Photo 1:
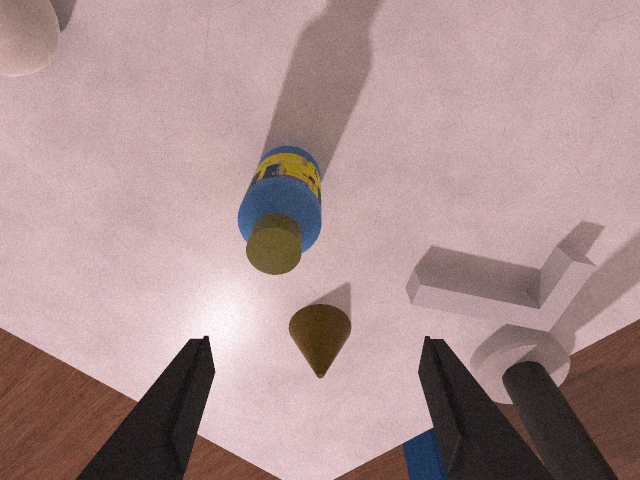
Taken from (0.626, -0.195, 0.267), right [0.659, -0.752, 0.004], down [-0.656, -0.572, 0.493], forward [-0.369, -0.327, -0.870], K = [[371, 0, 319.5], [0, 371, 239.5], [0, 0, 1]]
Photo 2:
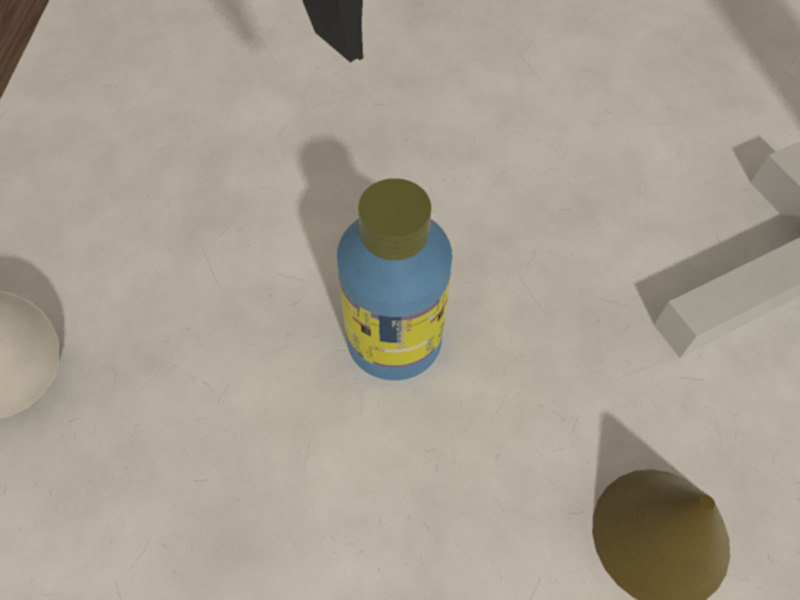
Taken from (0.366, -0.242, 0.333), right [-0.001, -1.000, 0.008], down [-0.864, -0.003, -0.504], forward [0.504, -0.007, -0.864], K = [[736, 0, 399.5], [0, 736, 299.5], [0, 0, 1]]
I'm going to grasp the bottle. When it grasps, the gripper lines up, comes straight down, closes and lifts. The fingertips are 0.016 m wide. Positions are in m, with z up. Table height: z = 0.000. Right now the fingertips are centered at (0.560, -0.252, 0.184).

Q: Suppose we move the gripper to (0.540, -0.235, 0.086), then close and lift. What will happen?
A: It's held firmly, and lifts cleanly.

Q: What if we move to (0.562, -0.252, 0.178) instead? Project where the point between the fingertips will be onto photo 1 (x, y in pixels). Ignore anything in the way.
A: (321, 334)

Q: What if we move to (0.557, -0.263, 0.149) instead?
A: (332, 305)
